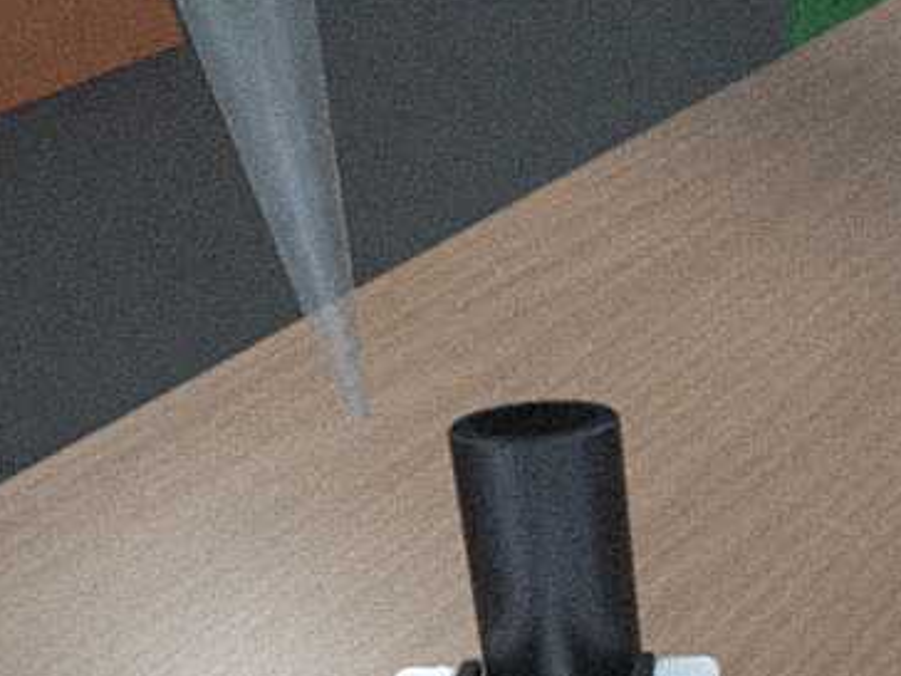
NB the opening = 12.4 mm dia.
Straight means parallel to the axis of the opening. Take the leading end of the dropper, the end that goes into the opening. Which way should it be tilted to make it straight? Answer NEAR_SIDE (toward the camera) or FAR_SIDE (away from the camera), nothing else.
NEAR_SIDE
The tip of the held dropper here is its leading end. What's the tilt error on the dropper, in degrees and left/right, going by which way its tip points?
3° right
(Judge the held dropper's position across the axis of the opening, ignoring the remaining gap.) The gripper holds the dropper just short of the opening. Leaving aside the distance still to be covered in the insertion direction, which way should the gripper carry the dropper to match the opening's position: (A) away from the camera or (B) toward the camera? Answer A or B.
B
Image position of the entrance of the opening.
(534, 419)
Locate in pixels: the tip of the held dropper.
(359, 417)
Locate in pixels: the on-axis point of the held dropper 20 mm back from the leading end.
(303, 211)
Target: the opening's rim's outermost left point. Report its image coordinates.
(468, 426)
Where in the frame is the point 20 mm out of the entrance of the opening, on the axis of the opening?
(507, 201)
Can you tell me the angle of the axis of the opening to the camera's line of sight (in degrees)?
76
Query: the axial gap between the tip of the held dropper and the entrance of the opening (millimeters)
0.4
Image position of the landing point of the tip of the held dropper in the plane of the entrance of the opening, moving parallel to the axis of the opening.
(360, 421)
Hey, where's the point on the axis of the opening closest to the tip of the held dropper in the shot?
(533, 415)
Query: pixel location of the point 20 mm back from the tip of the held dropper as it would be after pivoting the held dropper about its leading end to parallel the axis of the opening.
(319, 203)
